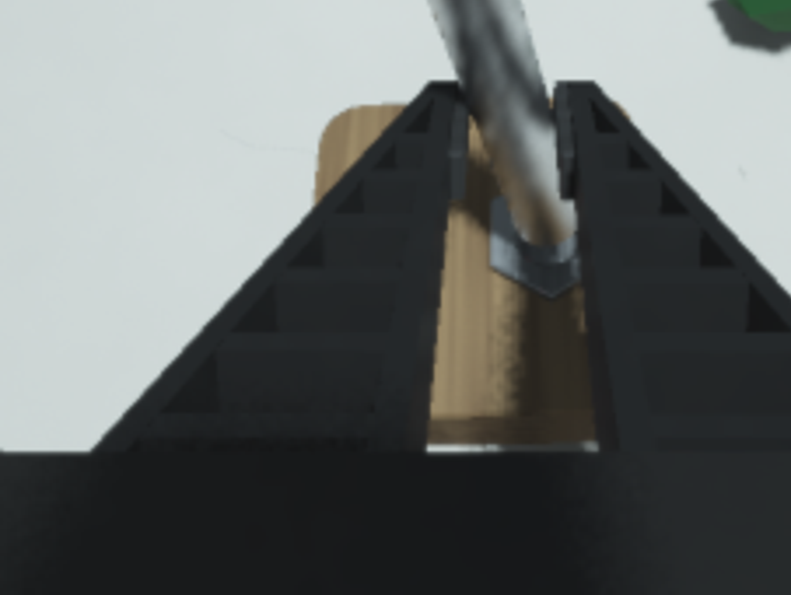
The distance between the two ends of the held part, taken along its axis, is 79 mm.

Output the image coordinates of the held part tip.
(547, 215)
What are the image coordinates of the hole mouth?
(549, 229)
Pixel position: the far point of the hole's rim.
(545, 197)
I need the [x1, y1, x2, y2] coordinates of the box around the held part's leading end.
[513, 184, 581, 246]
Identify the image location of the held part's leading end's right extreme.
(580, 209)
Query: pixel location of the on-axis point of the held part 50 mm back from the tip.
(498, 70)
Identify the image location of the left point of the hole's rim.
(515, 233)
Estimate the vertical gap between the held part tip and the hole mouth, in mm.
9 mm
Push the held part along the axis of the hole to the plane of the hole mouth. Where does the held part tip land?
(549, 234)
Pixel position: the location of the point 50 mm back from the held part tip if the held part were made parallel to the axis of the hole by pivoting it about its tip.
(530, 86)
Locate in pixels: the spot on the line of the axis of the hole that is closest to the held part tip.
(547, 210)
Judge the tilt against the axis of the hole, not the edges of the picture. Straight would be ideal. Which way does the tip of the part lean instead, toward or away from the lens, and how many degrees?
Toward the lens, 5°
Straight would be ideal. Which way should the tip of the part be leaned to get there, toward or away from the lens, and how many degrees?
Away from the lens, 5°
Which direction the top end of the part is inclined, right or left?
It is inclined to the left.
